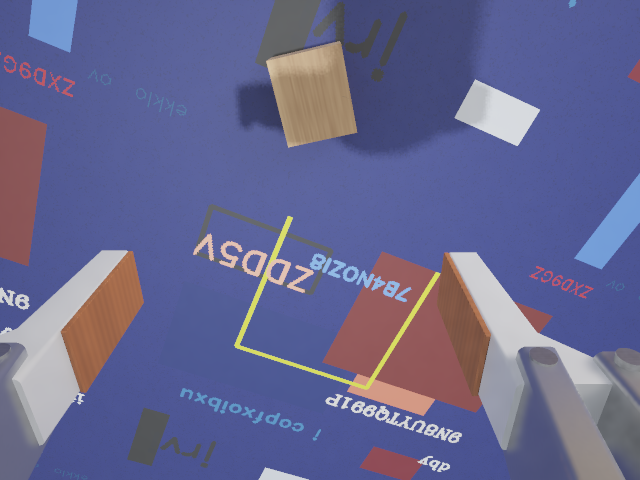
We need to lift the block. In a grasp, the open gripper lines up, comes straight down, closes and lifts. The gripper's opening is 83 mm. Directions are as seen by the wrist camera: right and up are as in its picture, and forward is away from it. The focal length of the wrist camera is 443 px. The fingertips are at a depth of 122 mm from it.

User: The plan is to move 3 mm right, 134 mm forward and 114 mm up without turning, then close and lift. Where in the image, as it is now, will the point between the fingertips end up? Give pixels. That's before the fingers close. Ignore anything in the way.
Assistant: [309, 60]

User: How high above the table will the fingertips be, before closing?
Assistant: 11 mm

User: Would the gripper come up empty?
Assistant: No.

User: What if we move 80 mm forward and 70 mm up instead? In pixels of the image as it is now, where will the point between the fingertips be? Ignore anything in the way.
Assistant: [301, 108]

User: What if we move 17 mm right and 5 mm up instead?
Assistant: [350, 259]
